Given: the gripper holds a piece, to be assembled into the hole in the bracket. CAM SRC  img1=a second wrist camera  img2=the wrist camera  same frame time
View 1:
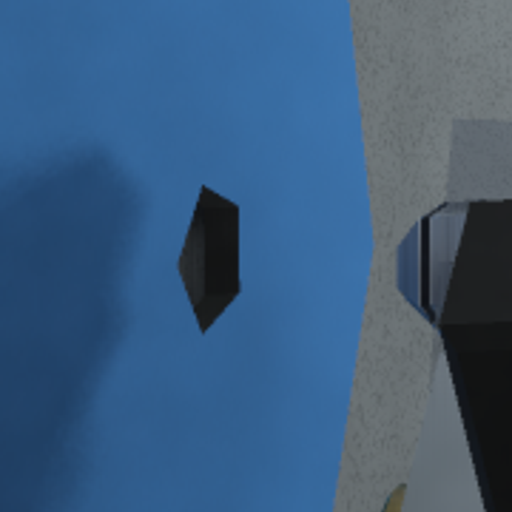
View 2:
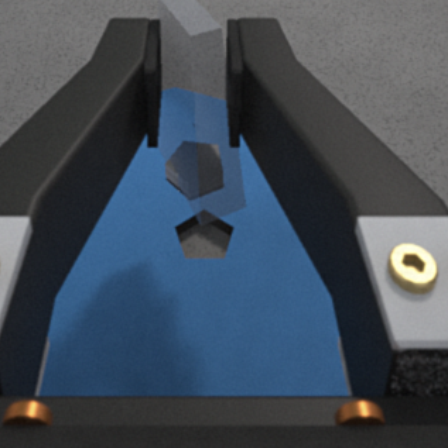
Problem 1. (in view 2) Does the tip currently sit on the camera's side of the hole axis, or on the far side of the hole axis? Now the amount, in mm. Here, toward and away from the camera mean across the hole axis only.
6 mm to the camera's side
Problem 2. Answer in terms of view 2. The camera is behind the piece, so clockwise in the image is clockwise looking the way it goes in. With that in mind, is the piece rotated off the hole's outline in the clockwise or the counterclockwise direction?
It's rotated off in the counterclockwise direction.
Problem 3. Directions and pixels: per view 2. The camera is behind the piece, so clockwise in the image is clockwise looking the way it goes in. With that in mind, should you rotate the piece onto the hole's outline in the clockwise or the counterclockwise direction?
Rotate it in the clockwise direction.
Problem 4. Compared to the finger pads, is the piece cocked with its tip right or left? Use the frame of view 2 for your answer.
right
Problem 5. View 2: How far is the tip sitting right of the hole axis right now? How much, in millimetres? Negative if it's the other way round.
-2
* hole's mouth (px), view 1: [213, 256]
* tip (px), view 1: [405, 269]
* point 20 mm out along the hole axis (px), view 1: [383, 245]
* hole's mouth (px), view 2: [204, 235]
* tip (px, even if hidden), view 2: [197, 187]
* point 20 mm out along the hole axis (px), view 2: [205, 180]
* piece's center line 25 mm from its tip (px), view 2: [193, 106]
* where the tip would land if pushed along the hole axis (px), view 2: [196, 256]
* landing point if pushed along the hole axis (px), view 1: [186, 282]
